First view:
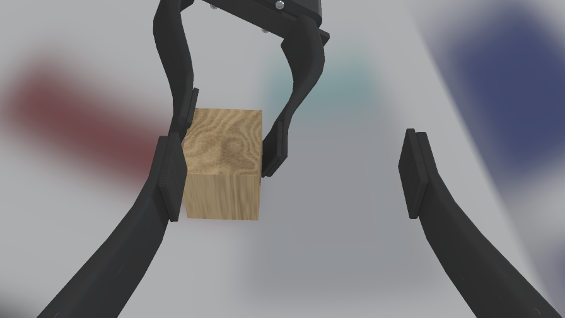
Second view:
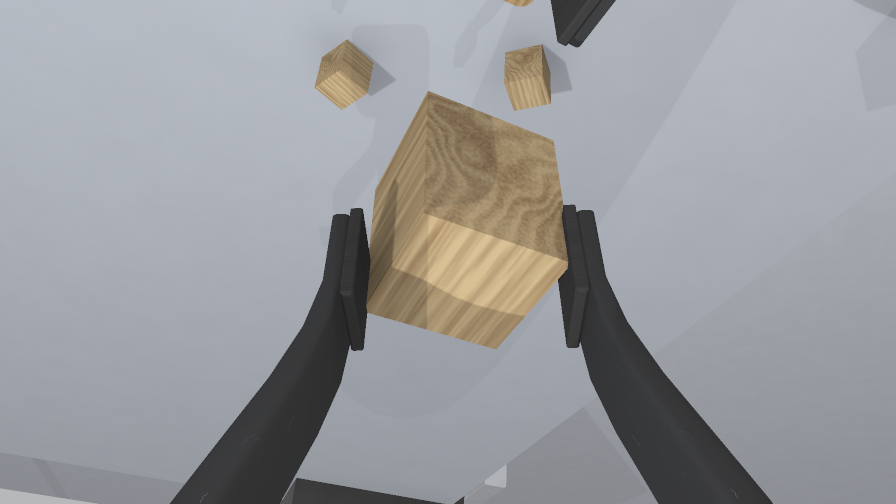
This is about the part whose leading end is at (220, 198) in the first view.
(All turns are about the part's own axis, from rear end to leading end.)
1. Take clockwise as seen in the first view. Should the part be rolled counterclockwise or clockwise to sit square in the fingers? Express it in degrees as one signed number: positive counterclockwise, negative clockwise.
-27

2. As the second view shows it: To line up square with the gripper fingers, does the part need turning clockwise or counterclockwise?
counterclockwise
